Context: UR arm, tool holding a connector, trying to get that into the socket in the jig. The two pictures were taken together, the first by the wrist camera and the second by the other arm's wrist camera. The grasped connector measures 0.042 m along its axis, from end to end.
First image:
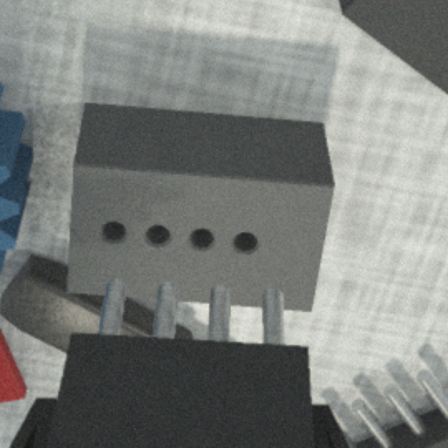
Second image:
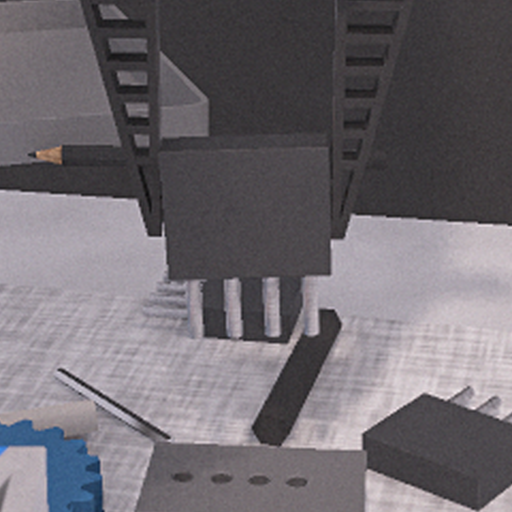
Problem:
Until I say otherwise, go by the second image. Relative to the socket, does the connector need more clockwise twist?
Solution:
Yes.

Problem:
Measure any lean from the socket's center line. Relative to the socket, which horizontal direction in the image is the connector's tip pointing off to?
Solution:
Right

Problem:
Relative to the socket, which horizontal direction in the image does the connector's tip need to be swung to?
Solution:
Left

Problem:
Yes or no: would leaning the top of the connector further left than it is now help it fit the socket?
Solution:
no

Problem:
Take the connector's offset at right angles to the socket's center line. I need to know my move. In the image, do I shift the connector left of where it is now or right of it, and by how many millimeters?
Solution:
Left of it, 3.0 mm

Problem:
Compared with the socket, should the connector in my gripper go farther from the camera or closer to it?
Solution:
It should go closer to the camera.

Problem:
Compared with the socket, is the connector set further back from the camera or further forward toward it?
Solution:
Further back
